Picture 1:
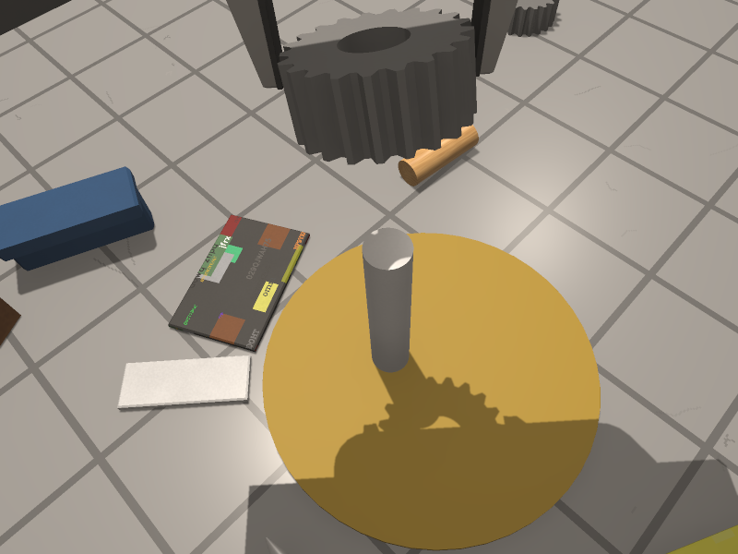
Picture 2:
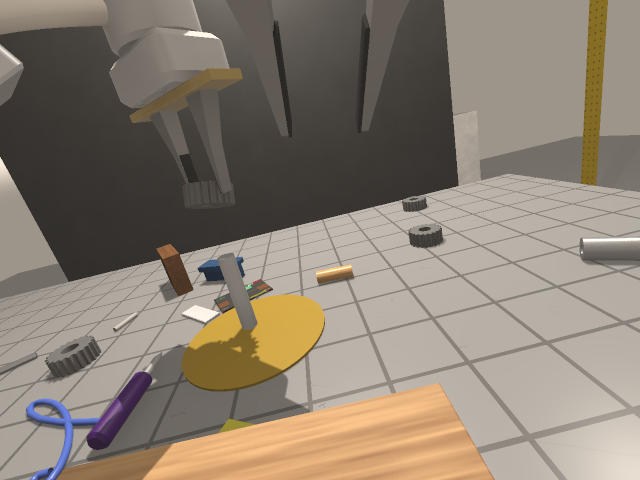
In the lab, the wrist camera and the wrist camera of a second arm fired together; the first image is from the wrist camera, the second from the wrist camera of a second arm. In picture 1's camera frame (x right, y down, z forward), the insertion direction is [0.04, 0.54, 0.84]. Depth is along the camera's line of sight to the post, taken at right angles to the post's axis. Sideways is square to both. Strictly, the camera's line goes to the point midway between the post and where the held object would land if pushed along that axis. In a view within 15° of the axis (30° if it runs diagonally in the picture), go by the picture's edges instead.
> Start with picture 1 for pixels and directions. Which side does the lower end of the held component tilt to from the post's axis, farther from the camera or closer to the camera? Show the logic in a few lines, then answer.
If it were straight, the held component would be seen about 48° from end-on
It's seen about 66° from end-on
Its tail end leans 66 - 48 = 18° farther from the camera, so its lower end points closer to the camera
Answer: Closer
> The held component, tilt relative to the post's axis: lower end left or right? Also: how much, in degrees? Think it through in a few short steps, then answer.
Lower end at [384, 119]
10 mm back along its center line: [377, 70]
If it were straight, that would be at [383, 78]
The difference has a component of 5.9 px left
At about 5.26 px/mm, that's 5.9 / 5.26 = 1.1 mm
Its tail end leans asin(1.1 / 10) = 6° that way, so its lower end points right
Answer: Right, 6°
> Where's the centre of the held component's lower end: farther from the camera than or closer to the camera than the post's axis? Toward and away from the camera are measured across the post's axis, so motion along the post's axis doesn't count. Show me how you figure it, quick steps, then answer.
Picture 1: lower end at [384, 119], post at [387, 248]
Picture 2: lower end at [210, 205], post at [225, 256]
Let g be the gap along the axis, d the offset away from picture 1's camera, and s the offset to the right in picture 1
s ≈ 0.1 mm
In picture 1 it looks 26.2 mm out along the axis: 0.58 g + 0.82 d = 26.2
In picture 2 it looks 40.6 mm out along the axis: 0.96 g + 0.13 d - 0.25 s = 40.6
Solving: g = 42.0 mm, d = 2.2 mm
Answer: Farther
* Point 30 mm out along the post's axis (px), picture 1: [385, 168]
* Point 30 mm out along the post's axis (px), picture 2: [213, 221]
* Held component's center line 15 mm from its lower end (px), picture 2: [208, 186]
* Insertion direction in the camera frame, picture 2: [0.22, 0.92, 0.31]
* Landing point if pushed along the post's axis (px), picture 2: [227, 255]
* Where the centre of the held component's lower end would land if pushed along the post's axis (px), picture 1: [387, 241]
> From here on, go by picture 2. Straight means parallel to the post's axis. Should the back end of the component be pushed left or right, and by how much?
Left, 12°
